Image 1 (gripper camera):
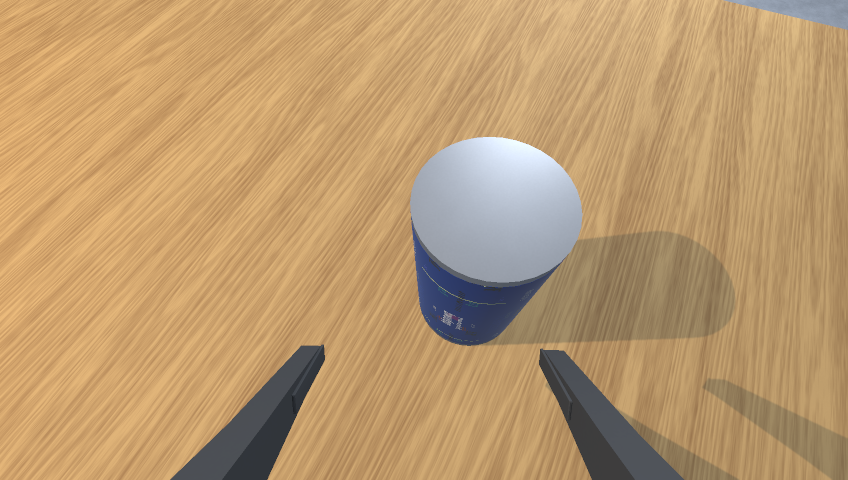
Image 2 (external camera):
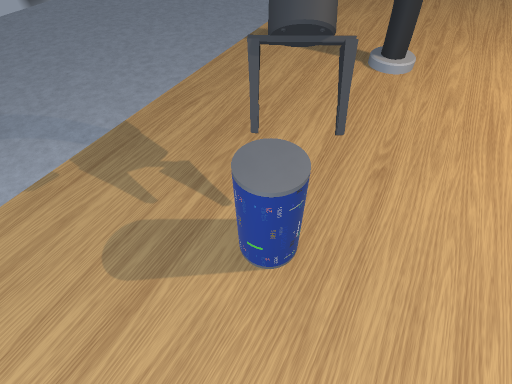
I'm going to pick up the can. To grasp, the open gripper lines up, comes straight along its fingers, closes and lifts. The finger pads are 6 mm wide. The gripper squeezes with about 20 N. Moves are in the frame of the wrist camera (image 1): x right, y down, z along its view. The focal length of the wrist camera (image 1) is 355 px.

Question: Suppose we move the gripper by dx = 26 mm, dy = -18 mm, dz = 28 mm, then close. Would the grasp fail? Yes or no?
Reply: Yes

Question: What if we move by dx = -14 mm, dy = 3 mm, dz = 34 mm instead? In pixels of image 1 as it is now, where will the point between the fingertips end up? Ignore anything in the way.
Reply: (397, 337)

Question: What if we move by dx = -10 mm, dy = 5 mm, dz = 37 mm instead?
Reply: (407, 339)

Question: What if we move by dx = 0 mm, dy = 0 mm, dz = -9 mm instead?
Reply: (433, 362)

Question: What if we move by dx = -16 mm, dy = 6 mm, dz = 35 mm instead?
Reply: (394, 342)
